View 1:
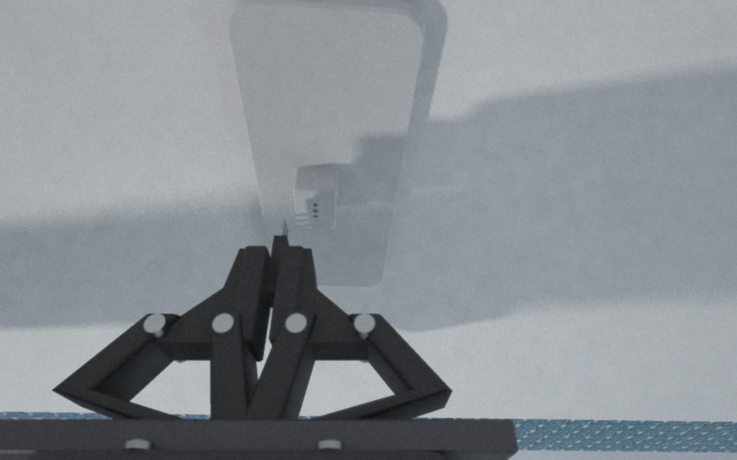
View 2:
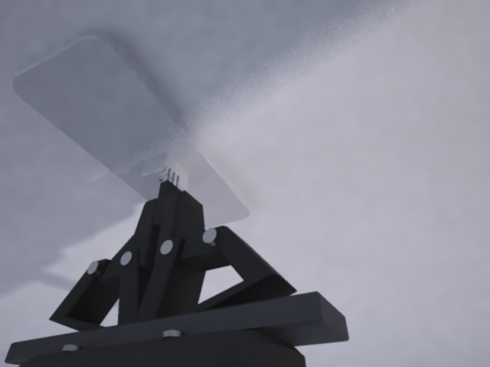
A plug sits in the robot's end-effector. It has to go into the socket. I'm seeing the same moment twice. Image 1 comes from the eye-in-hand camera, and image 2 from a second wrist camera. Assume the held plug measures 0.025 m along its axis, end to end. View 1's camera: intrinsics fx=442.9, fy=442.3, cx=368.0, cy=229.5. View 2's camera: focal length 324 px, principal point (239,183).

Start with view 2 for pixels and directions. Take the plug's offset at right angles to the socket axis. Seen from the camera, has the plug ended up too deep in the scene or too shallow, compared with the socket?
Too shallow
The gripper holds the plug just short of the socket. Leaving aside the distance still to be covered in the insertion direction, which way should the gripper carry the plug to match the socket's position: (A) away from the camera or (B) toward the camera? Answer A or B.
A
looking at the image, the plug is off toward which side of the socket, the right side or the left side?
the right side
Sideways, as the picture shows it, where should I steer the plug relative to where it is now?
Further left
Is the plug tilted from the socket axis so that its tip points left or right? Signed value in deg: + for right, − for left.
0
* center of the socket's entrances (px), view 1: (315,211)
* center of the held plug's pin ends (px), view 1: (285,224)
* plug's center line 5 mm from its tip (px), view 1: (283,238)
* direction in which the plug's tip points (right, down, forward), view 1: [0.00, -0.80, 0.60]
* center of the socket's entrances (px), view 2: (164,183)
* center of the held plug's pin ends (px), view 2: (174,172)
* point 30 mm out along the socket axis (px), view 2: (152,252)
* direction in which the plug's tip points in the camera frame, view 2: [0.00, -0.80, 0.60]
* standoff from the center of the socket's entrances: 1.1 mm
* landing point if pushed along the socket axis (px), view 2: (174,170)
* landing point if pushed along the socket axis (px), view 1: (286,221)
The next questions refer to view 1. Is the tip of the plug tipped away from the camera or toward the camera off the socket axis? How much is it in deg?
0 degrees
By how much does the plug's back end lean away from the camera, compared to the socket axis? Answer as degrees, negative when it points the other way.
0
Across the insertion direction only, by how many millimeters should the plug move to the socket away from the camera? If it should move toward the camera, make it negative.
-6.5 mm
